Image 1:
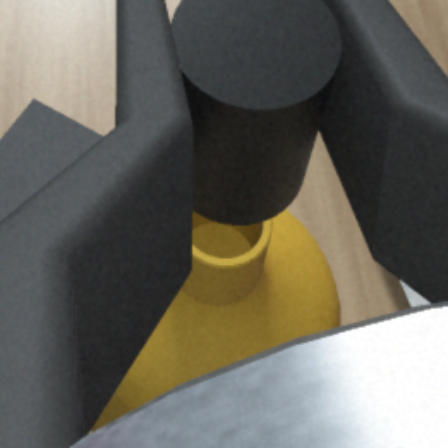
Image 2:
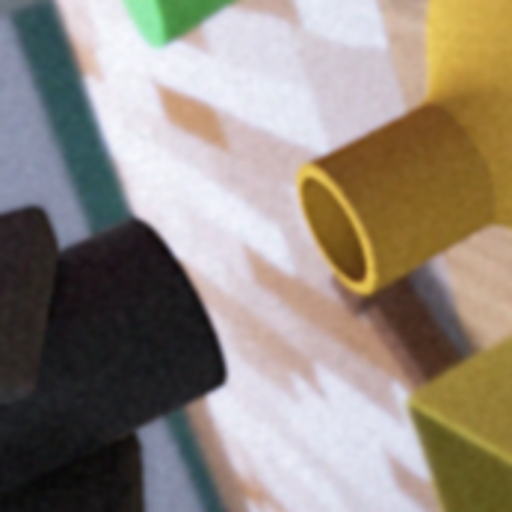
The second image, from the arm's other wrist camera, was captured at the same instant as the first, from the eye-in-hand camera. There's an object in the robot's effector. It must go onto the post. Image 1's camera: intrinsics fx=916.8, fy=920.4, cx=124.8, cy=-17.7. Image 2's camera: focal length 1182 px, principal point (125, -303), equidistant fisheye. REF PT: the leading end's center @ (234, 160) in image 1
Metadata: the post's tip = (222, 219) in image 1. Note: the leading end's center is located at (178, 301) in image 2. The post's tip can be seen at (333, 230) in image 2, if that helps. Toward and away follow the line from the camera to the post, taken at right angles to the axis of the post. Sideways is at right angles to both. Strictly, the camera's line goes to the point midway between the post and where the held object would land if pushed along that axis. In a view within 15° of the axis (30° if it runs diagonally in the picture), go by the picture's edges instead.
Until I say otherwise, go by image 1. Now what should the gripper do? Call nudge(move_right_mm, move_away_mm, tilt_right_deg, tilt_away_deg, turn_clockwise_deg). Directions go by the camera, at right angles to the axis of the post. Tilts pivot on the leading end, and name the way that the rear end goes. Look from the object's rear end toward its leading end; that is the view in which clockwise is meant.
nudge(-0.2, -0.4, 0, 2, 0)
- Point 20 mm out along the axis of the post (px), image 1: (233, 155)
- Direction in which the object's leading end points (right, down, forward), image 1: [0.01, 0.63, 0.77]
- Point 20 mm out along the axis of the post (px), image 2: (164, 312)
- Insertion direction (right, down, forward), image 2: [0.90, -0.28, 0.34]
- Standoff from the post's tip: 18 mm
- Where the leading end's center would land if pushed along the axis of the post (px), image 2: (331, 227)
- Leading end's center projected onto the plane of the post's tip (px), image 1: (224, 217)
